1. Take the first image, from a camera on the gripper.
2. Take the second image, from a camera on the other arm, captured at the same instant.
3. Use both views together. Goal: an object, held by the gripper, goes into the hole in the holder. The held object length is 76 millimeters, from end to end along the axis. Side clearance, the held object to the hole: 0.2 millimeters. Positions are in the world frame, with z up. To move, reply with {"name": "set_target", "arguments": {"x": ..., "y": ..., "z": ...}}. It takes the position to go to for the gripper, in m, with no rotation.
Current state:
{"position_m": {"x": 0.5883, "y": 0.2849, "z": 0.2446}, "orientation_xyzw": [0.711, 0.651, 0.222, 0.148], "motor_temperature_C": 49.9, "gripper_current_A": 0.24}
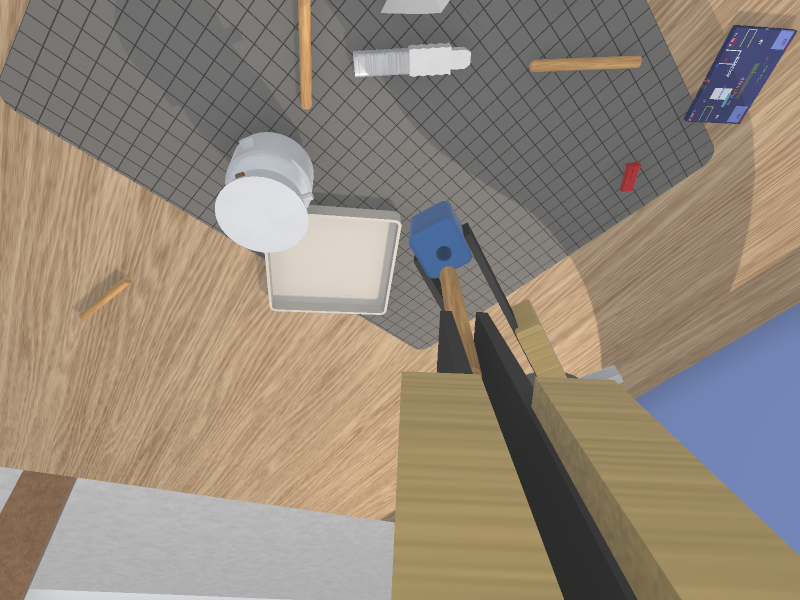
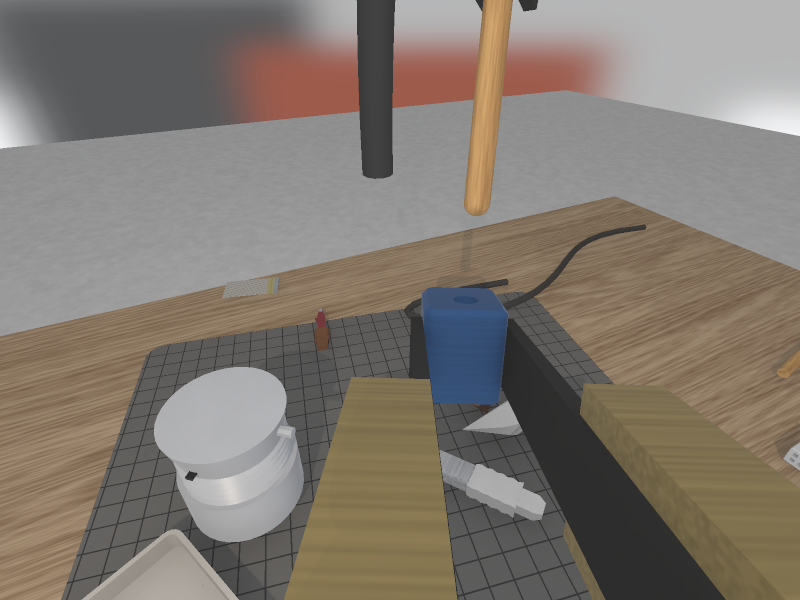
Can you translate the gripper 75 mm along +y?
{"name": "set_target", "arguments": {"x": 0.5883, "y": 0.3599, "z": 0.2446}}
